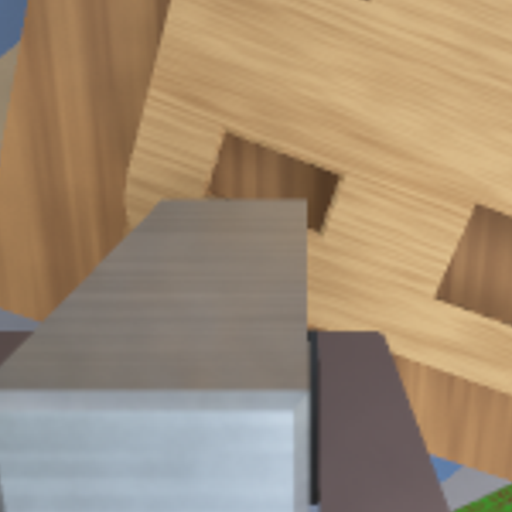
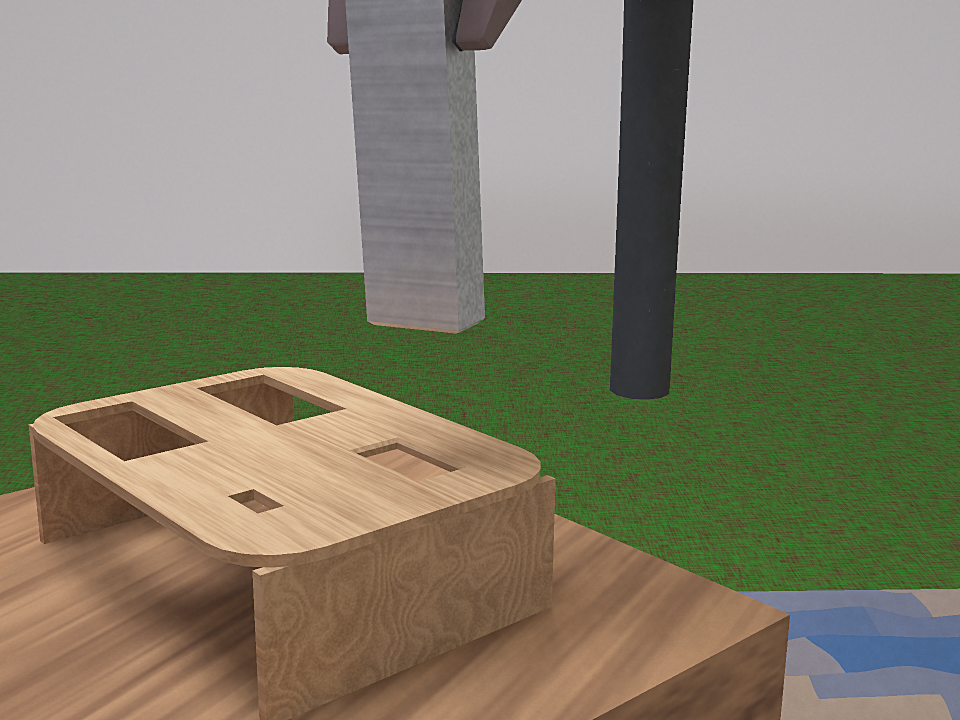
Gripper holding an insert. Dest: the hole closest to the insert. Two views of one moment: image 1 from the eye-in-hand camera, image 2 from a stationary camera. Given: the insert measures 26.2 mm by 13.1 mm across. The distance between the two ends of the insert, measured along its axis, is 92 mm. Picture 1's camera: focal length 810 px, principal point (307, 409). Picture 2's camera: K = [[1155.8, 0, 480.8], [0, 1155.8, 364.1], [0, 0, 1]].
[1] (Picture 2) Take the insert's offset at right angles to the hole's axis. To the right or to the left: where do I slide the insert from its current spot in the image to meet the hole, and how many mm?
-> To the left, 4.9 mm
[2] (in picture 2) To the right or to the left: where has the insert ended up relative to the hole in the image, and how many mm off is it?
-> To the right, 4.9 mm
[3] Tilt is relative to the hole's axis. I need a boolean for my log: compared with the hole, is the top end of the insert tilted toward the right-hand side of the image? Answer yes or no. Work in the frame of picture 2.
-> no
